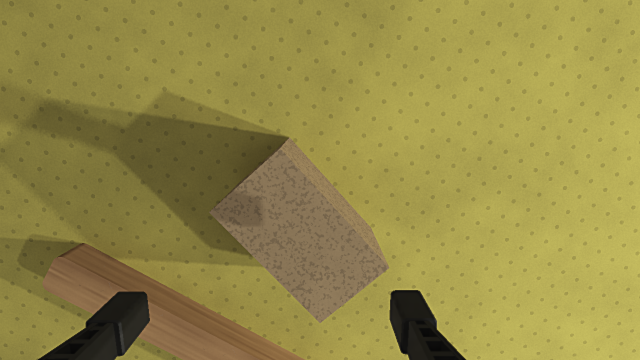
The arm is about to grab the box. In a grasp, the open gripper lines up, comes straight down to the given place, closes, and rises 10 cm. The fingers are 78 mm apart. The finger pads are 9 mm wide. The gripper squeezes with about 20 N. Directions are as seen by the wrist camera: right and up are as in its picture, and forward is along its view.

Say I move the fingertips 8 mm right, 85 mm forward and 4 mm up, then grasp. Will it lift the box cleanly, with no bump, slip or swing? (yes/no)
no
